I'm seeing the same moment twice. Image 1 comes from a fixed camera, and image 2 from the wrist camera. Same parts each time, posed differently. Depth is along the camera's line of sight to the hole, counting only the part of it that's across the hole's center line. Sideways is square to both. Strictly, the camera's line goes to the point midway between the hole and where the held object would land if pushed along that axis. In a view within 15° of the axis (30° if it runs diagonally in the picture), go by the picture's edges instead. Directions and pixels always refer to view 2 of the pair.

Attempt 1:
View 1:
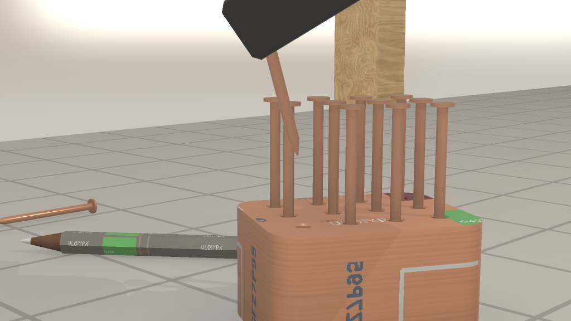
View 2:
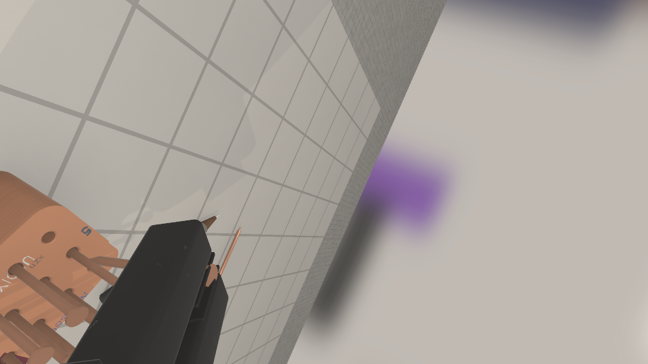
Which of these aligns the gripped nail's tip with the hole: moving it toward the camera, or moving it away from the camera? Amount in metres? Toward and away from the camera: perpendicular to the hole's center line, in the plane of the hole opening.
Toward, 0.0007 m
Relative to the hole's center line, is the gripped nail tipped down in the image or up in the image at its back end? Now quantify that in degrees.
Up, 17°
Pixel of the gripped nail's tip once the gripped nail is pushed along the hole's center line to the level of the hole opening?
x=54, y=235
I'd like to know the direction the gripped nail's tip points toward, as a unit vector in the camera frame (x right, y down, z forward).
[-0.95, -0.03, 0.32]

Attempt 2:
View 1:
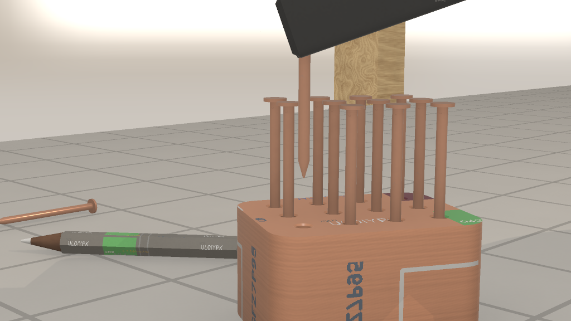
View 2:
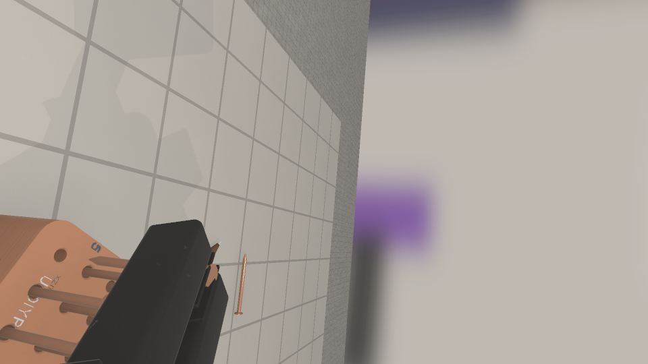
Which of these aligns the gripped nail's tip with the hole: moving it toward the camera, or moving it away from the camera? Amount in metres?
0.0000 m
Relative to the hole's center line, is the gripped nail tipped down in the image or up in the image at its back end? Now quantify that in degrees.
0°
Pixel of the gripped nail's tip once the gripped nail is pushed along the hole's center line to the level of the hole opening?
x=61, y=255
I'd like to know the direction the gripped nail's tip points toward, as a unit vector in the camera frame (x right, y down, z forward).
[-0.95, -0.03, 0.32]
